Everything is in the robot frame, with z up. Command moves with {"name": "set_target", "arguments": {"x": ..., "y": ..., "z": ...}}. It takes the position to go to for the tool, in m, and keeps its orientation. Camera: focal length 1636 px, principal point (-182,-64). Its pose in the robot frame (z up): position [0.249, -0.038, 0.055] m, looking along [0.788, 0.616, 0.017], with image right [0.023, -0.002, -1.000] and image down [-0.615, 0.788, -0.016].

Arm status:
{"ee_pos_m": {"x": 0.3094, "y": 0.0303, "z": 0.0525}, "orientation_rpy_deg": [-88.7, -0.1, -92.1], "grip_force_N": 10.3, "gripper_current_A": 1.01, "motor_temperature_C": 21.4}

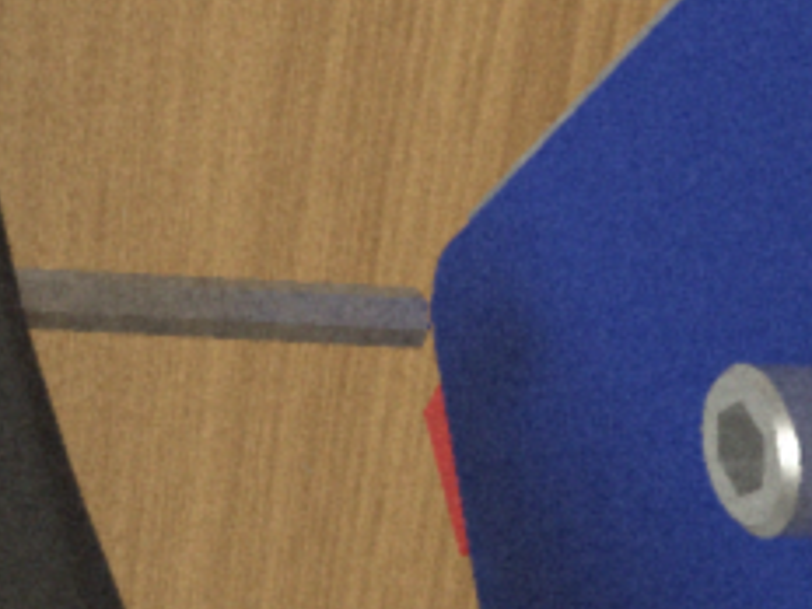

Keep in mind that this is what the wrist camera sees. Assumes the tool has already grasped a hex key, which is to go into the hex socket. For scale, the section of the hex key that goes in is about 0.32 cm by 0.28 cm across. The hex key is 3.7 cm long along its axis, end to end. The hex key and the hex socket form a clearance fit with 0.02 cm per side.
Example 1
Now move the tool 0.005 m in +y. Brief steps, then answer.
Now at {"x": 0.3094, "y": 0.0303, "z": 0.0525}
Move by {"x": 0.0000, "y": 0.0050, "z": 0.0000}
x: 0.3094 + 0.0000 = 0.3094
y: 0.0303 + 0.0050 = 0.0353
z: 0.0525 + 0.0000 = 0.0525
=> {"name": "set_target", "arguments": {"x": 0.3094, "y": 0.0353, "z": 0.0525}}

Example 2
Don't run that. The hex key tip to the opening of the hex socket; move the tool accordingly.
{"name": "set_target", "arguments": {"x": 0.2908, "y": 0.0148, "z": 0.0490}}

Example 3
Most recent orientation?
[-88.7, -0.1, -92.1]
